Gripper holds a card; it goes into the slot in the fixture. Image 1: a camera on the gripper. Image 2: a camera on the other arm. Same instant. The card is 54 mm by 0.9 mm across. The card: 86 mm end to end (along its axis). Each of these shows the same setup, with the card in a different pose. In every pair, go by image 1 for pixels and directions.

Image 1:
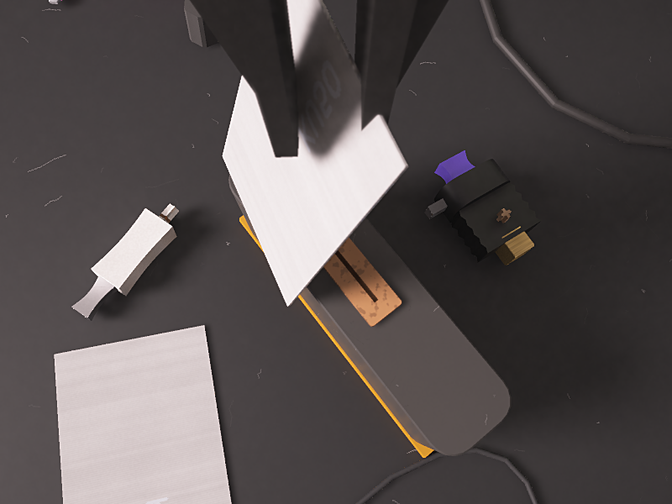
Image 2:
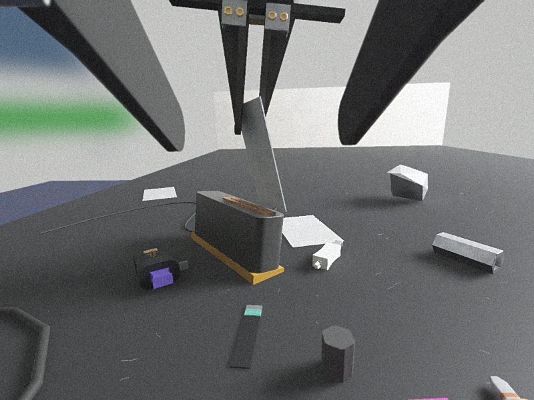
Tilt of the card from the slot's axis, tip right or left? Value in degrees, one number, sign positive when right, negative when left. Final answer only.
-19.0
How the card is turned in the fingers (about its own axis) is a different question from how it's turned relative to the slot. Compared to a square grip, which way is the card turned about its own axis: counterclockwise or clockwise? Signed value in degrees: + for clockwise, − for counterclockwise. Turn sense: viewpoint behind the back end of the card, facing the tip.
-23.4
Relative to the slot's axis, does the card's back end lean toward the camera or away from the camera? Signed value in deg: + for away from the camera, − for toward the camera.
1.1

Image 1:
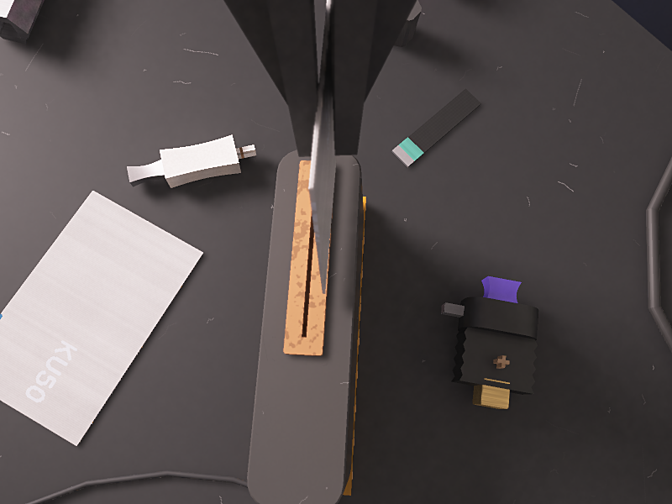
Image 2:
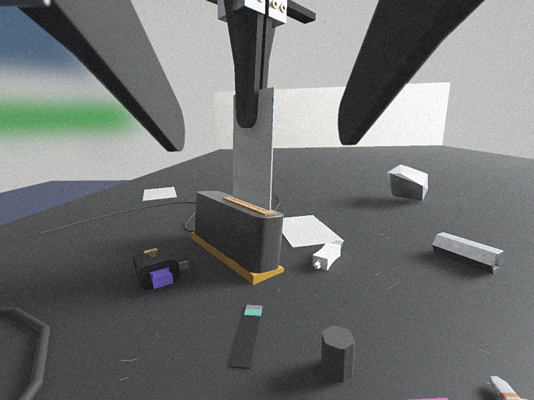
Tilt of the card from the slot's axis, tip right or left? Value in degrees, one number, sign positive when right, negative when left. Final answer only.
-3.4
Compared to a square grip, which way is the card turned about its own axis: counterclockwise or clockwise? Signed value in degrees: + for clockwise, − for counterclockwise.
6.5
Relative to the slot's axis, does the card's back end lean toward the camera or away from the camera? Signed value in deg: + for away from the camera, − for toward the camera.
-1.4

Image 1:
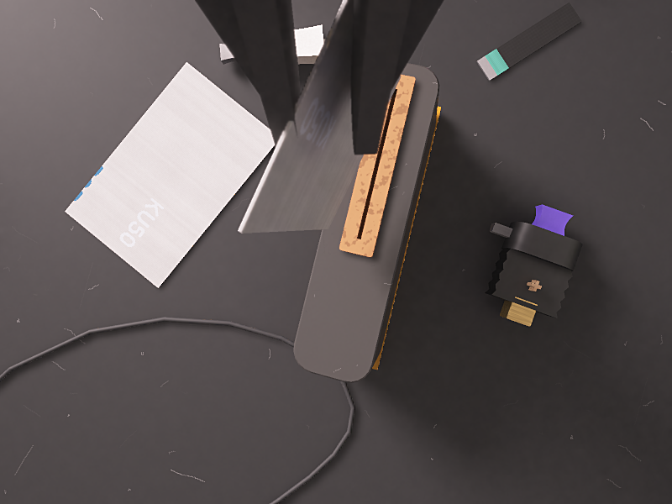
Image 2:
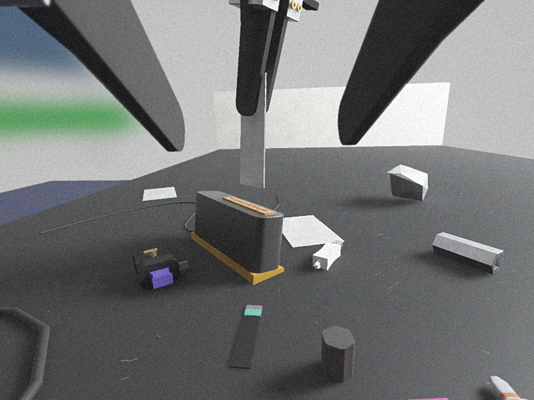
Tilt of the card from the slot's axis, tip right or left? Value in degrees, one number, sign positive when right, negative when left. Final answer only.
1.1
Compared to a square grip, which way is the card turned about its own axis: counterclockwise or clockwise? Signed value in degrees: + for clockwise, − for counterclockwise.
28.1
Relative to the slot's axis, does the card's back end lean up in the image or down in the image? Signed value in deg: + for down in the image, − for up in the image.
5.6

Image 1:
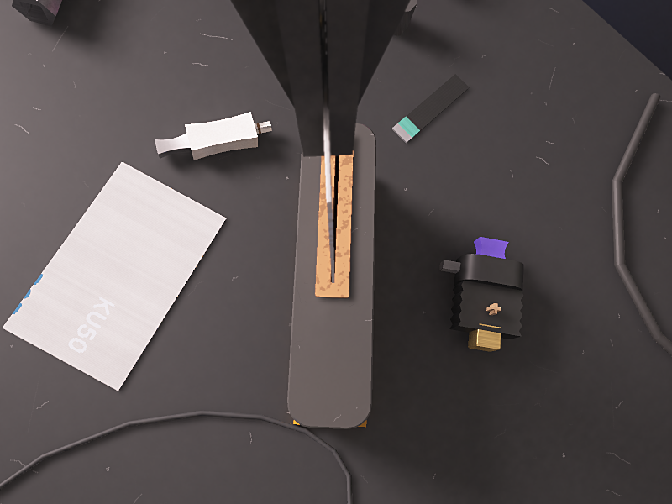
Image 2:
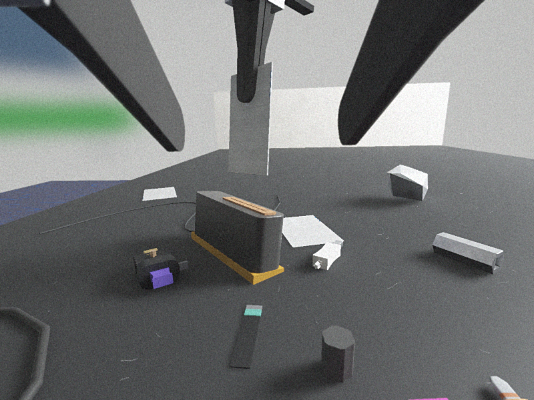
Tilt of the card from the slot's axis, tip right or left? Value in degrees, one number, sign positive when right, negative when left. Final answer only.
0.1
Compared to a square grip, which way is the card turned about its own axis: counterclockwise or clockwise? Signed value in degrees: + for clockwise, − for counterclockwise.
0.0
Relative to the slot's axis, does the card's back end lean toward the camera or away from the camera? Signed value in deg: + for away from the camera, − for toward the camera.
-3.7
